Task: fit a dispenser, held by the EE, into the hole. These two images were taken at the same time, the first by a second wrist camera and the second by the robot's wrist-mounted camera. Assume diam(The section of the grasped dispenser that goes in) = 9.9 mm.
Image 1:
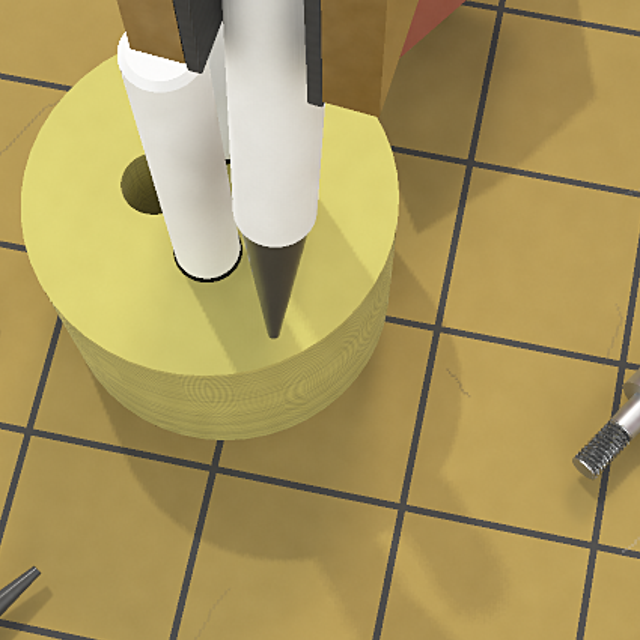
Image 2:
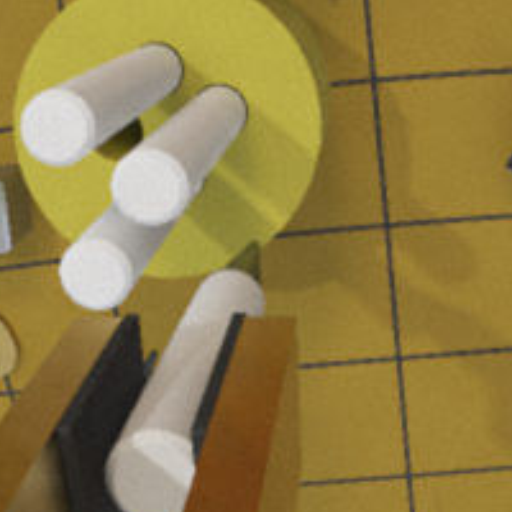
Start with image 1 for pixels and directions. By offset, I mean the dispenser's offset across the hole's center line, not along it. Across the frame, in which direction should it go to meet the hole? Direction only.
left
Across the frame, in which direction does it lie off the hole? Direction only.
right
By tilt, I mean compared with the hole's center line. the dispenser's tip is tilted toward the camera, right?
yes
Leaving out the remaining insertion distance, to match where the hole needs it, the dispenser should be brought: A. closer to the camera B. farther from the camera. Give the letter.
B
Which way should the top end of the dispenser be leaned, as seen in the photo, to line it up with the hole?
Left
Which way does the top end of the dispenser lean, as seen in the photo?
Right
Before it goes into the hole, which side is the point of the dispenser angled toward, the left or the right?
It's angled toward the left.
